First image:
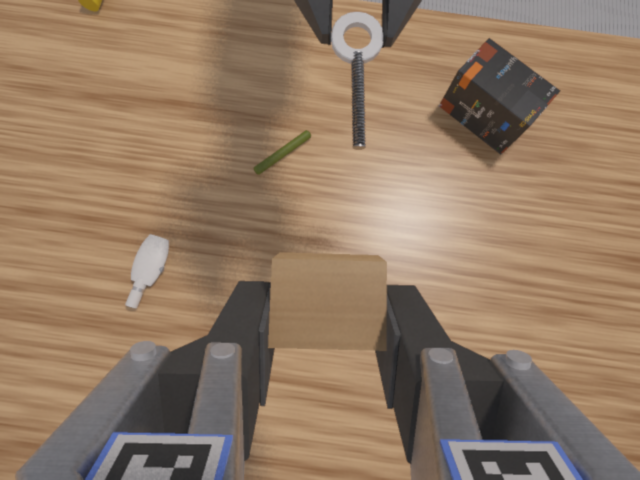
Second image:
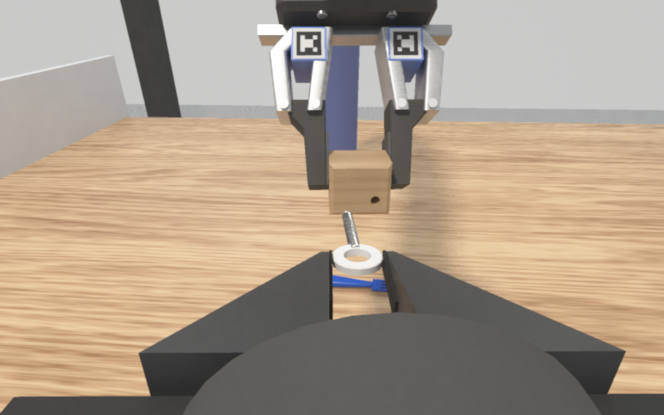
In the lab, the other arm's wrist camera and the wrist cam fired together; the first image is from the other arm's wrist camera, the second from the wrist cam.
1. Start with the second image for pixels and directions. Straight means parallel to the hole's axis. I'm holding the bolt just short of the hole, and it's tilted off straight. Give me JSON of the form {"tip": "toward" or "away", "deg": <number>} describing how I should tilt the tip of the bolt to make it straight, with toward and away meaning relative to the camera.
{"tip": "toward", "deg": 2}
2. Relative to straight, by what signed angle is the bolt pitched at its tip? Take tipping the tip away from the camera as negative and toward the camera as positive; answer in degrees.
-2°
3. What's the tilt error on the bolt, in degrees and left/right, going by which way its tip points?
2° left
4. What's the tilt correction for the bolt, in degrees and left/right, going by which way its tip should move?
2° right
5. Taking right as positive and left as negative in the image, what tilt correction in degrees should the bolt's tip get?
2°
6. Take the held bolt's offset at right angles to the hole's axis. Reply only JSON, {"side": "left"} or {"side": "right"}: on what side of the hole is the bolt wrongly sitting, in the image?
{"side": "left"}
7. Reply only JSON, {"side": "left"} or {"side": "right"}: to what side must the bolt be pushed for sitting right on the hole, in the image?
{"side": "right"}
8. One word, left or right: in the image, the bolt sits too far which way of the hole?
left
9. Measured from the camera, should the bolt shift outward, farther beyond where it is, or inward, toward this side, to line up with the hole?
Outward
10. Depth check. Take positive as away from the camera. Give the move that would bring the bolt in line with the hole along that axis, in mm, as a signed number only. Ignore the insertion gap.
+11
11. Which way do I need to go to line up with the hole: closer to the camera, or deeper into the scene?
Deeper into the scene.
